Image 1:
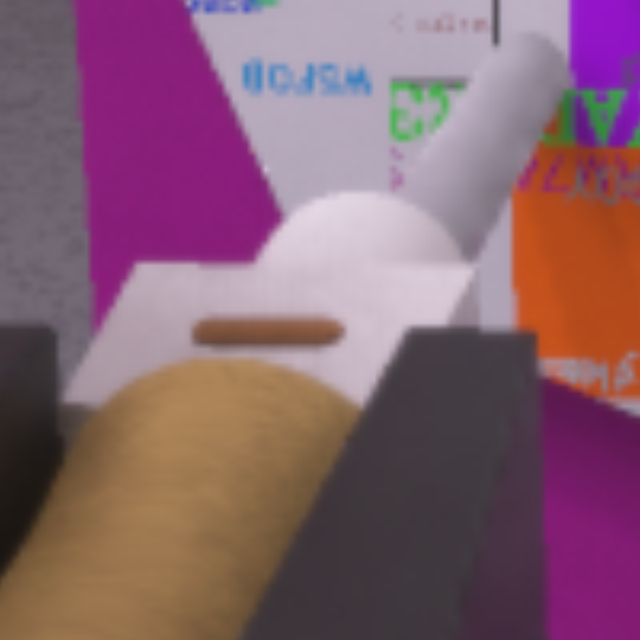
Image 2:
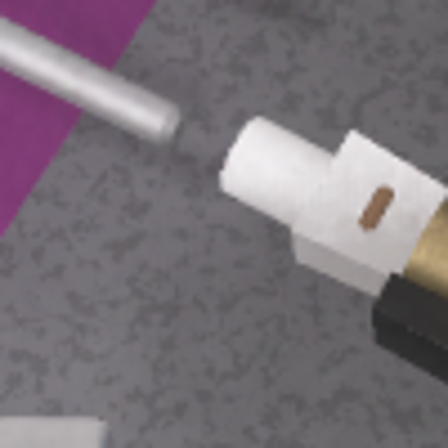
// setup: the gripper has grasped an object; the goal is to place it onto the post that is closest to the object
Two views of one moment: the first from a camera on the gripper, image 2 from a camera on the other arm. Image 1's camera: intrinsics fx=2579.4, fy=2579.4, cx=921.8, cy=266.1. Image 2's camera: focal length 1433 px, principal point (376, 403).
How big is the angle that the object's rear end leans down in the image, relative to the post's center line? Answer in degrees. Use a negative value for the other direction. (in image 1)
3
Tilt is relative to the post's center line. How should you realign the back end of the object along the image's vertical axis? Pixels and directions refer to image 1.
Tilt it up
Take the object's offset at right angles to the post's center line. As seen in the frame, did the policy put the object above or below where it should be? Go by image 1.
Above
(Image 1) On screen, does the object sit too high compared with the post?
Yes
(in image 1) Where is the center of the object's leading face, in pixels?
(366, 291)
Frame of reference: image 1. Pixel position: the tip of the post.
(399, 282)
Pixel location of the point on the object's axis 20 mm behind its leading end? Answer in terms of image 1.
(286, 441)
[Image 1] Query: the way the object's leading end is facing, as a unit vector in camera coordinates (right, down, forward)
[-0.01, -0.35, 0.94]
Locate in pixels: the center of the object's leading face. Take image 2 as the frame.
(240, 153)
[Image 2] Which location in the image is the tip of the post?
(179, 131)
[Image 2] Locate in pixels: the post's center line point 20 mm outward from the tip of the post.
(299, 191)
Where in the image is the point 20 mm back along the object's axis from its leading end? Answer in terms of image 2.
(364, 218)
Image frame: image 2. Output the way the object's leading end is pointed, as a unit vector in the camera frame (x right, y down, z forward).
[-0.88, -0.47, 0.09]
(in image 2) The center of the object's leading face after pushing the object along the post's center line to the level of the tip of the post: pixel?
(176, 121)
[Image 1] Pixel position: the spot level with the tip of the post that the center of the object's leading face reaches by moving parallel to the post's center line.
(401, 237)
